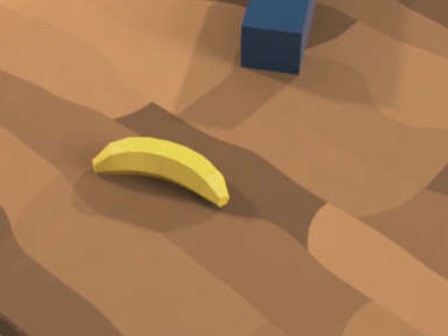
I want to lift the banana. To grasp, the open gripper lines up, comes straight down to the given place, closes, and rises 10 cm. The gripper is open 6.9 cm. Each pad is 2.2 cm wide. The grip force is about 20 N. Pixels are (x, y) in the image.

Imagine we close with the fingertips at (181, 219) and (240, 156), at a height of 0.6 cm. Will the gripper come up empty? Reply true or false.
false
